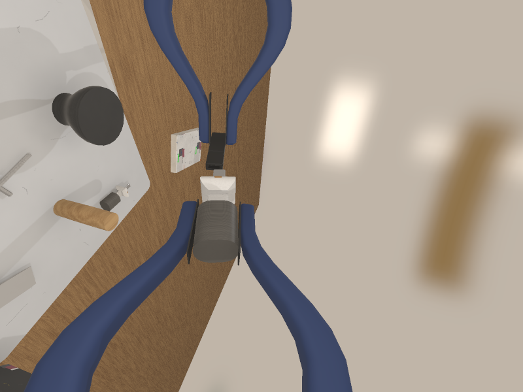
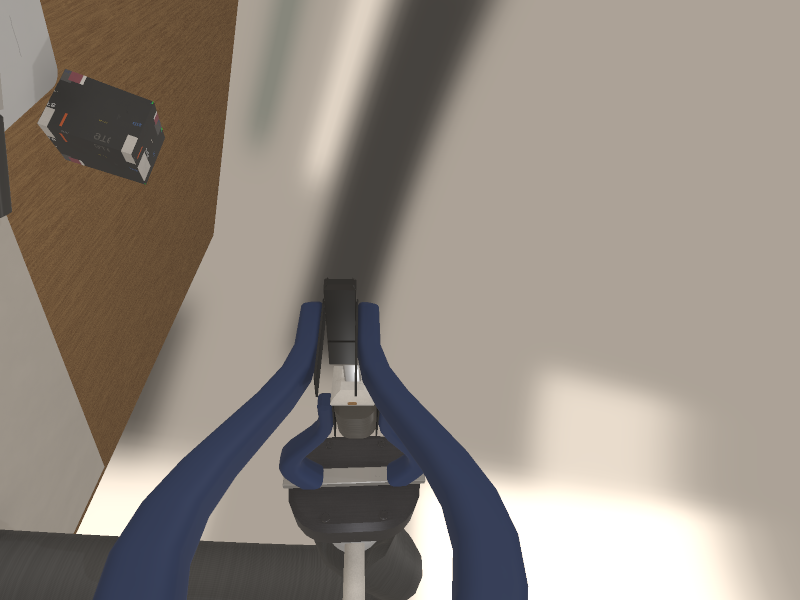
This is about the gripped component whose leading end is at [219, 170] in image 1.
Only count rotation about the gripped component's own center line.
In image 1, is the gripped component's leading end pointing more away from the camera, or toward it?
away
